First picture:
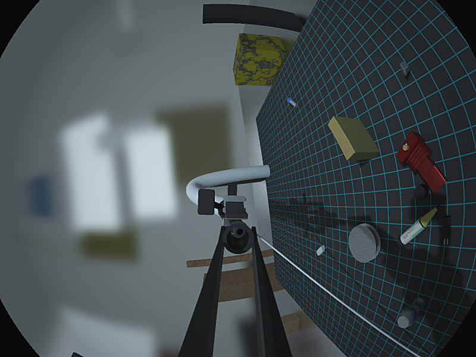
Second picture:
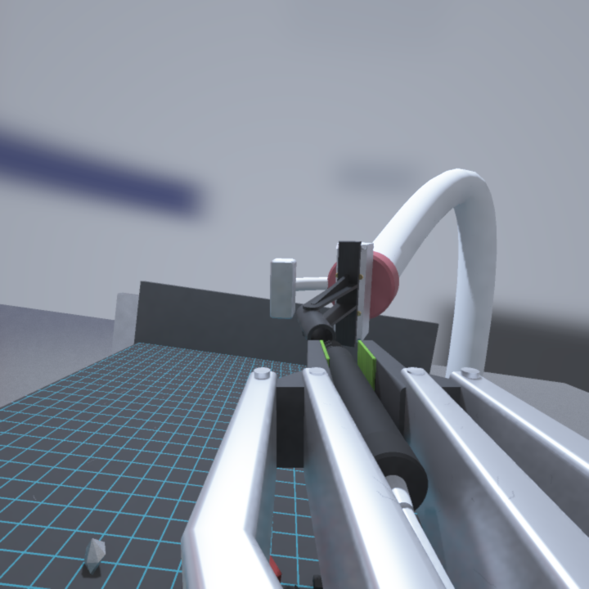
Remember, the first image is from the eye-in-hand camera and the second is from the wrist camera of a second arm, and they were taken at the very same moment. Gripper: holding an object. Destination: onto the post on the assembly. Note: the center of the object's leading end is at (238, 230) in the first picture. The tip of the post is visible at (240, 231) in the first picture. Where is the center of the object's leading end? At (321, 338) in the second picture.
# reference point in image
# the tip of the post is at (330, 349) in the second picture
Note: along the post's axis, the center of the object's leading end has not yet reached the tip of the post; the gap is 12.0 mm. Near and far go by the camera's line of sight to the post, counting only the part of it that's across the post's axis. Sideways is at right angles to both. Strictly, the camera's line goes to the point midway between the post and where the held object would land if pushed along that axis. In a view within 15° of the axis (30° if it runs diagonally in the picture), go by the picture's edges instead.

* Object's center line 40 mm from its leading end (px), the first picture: (238, 236)
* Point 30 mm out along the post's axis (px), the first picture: (244, 240)
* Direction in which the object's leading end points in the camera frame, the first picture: [0.00, 0.22, 0.97]
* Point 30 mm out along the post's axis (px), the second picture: (324, 334)
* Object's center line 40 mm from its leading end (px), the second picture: (309, 317)
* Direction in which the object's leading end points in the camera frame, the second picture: [0.11, 0.22, -0.97]
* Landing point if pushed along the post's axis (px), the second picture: (324, 344)
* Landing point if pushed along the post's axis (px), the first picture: (237, 228)

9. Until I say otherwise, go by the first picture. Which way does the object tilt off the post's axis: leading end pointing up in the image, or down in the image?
Down

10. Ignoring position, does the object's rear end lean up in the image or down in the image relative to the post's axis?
Up

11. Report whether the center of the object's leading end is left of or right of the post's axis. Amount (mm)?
Left, 3 mm

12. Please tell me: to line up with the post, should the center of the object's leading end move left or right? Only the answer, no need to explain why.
Right

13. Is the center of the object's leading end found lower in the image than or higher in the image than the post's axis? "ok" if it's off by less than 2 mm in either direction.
Higher

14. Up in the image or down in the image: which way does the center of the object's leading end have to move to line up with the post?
Down

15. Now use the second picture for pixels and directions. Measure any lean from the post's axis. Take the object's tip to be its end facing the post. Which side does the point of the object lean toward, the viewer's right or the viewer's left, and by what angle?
The viewer's right, 4°

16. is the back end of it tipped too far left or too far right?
left
